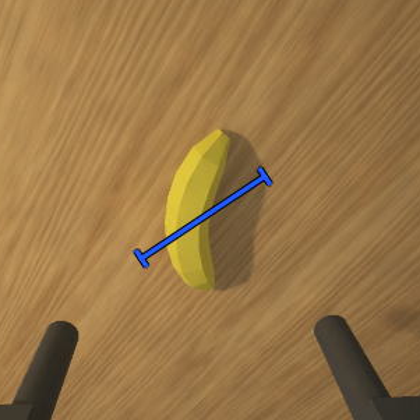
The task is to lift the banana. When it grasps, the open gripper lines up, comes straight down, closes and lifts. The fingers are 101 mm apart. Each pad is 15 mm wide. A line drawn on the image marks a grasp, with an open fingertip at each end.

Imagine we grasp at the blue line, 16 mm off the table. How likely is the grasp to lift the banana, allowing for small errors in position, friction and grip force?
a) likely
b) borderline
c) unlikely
c
